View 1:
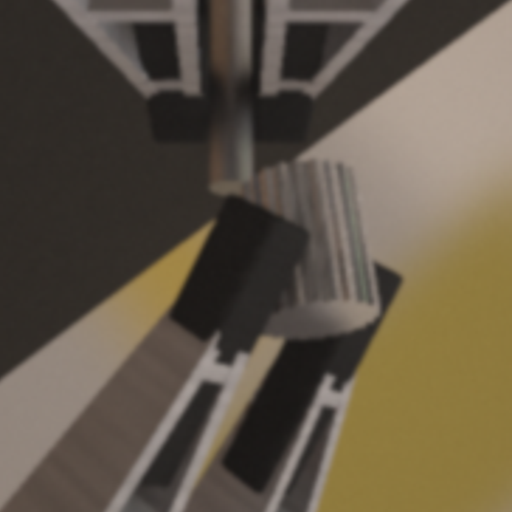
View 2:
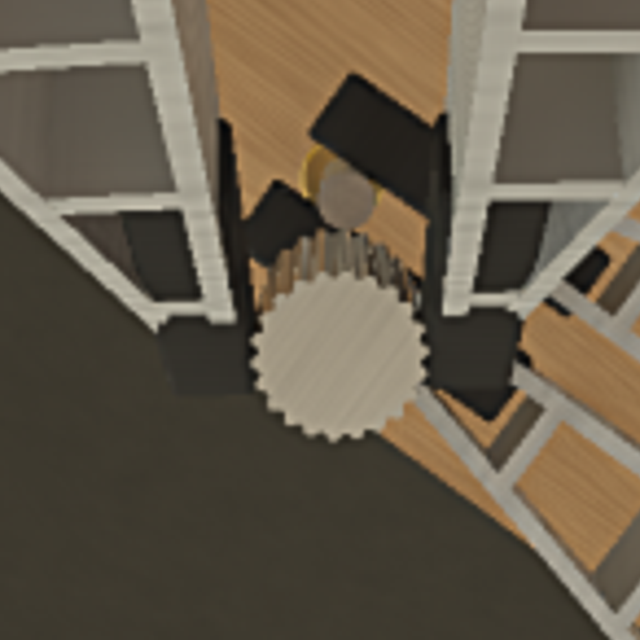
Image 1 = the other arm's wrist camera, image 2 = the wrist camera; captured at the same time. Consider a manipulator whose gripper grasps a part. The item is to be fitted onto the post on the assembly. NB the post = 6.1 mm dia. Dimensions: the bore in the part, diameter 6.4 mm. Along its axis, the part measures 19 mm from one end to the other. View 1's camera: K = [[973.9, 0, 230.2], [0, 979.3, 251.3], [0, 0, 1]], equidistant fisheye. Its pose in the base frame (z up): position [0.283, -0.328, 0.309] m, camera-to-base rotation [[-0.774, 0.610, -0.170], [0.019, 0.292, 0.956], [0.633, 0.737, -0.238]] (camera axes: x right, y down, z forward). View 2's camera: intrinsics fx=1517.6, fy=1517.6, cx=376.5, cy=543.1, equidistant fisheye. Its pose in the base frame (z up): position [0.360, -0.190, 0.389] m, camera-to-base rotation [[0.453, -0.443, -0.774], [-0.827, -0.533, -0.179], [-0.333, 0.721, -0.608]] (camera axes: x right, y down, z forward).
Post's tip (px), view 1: (230, 188)
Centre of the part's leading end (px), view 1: (299, 186)
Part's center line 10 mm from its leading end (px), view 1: (308, 253)
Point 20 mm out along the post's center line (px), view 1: (230, 324)
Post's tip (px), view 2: (346, 200)
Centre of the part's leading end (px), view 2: (337, 304)
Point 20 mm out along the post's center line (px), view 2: (348, 212)
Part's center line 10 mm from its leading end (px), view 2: (338, 329)
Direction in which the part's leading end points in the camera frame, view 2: [-0.03, -0.40, 0.92]
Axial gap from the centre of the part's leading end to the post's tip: 2 mm
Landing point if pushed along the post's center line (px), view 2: (337, 302)
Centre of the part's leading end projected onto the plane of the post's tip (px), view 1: (298, 174)
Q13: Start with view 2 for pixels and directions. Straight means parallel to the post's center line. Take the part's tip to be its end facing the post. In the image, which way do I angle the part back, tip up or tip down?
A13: Tip down
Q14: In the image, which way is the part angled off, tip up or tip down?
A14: Tip up
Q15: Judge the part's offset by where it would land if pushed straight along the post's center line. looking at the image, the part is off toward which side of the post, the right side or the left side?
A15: the left side
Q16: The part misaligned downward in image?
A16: Yes
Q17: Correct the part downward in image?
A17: No
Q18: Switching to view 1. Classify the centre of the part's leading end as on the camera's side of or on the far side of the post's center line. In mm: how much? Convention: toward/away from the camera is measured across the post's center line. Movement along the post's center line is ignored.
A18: 5 mm to the camera's side
